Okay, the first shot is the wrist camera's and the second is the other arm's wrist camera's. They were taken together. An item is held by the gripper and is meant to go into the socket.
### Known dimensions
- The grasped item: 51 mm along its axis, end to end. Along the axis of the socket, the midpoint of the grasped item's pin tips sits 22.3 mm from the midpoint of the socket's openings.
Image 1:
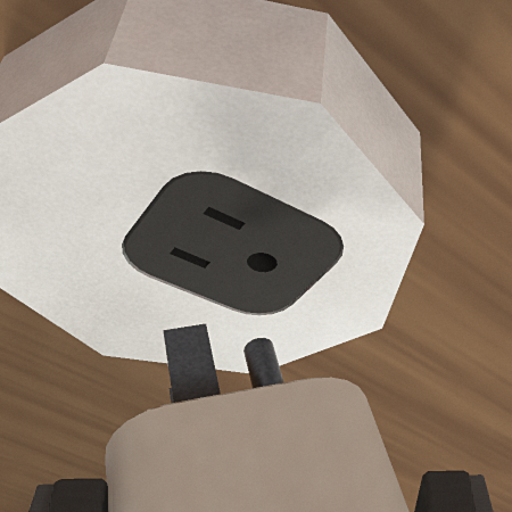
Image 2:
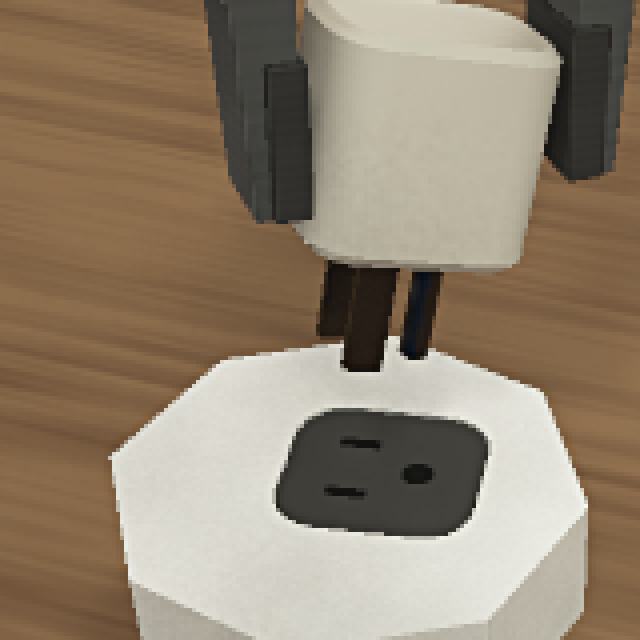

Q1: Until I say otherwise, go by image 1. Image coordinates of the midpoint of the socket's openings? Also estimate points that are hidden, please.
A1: (233, 250)
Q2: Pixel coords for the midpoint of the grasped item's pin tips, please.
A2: (220, 352)
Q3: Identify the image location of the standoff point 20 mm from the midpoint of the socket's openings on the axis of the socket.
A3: (217, 344)
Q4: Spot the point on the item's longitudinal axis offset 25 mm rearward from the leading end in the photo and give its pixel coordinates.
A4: (249, 485)
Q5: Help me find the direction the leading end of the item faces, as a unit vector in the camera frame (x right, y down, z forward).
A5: [-0.31, -0.58, 0.75]
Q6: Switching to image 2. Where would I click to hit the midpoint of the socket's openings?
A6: (383, 470)
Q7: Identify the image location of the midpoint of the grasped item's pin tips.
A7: (378, 354)
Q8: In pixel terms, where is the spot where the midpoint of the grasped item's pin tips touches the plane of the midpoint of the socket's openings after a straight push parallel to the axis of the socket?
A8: (385, 464)
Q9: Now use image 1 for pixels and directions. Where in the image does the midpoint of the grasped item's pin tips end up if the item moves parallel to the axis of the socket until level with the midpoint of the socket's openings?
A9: (237, 245)
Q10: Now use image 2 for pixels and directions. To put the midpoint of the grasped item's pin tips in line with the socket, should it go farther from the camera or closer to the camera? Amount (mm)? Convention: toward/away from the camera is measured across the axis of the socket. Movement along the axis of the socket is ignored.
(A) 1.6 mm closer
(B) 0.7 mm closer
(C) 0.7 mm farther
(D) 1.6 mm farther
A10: A
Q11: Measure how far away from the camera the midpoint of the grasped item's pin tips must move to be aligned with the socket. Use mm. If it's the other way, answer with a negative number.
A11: -1.6
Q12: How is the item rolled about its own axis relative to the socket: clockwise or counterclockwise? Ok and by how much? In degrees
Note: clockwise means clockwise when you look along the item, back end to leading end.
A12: counterclockwise, 30°
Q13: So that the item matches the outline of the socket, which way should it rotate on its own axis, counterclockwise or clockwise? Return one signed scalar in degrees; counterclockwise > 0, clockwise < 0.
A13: -30
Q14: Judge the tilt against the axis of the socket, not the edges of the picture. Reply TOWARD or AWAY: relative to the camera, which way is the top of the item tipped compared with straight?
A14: AWAY
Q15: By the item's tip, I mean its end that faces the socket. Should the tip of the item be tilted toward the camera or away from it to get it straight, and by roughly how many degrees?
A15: Away from the camera, 14°
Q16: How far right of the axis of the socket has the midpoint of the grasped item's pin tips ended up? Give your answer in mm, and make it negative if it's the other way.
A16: 0.4
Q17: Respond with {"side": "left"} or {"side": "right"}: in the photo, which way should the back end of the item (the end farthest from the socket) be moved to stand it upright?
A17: {"side": "left"}
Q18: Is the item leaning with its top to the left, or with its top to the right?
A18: Top to the right
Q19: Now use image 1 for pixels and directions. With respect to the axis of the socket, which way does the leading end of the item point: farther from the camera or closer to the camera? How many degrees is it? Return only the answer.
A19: farther, 12°
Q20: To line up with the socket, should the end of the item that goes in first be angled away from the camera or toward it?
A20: toward
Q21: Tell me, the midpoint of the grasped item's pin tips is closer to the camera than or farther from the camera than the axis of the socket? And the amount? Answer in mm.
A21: closer, 1.5 mm
